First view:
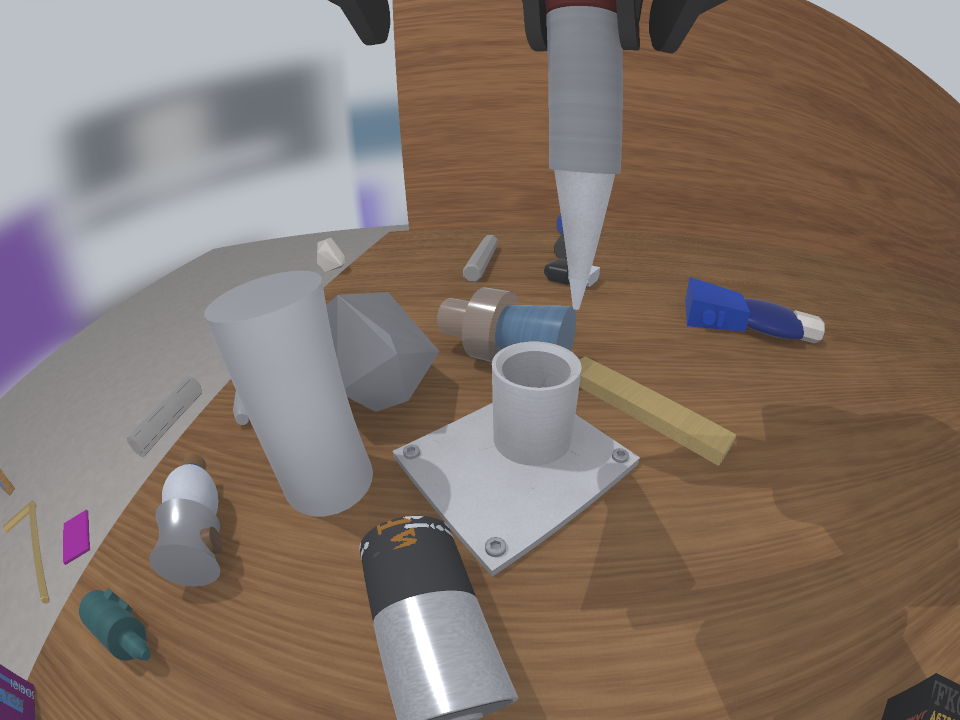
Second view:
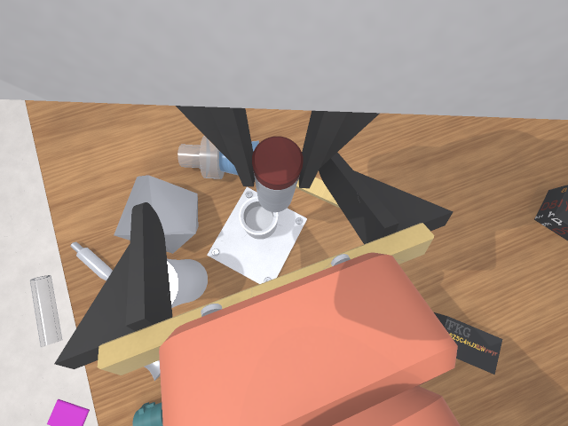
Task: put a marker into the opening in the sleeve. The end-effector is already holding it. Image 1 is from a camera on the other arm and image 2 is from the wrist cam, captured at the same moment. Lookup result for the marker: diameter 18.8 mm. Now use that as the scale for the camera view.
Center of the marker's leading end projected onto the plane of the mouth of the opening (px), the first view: (570, 372)
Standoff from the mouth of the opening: 22.4 mm

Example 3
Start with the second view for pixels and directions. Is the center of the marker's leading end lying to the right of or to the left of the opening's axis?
Right

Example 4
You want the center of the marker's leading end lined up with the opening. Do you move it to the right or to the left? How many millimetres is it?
11.7 mm left
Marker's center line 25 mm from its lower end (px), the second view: (274, 201)
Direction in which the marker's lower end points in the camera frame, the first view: [0.03, 0.85, 0.53]
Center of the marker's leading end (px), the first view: (576, 308)

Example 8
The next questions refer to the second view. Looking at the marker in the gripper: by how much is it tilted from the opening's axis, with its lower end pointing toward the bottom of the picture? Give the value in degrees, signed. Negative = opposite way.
0

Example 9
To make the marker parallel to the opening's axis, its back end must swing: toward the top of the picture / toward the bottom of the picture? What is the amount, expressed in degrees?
0°
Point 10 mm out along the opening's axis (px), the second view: (257, 212)
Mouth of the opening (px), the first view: (536, 363)

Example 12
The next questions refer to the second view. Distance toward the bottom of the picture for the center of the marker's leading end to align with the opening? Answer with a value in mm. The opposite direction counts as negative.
-0.7
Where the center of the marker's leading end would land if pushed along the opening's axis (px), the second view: (273, 216)
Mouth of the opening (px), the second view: (258, 215)
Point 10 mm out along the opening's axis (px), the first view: (537, 337)

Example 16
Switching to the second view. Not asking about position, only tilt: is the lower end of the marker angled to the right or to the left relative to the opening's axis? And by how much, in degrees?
1° left
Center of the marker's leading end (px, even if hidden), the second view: (273, 210)

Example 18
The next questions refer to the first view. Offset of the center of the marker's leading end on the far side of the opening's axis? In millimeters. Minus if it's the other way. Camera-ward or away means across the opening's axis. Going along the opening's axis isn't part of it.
-3.6

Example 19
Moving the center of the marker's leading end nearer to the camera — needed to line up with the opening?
No
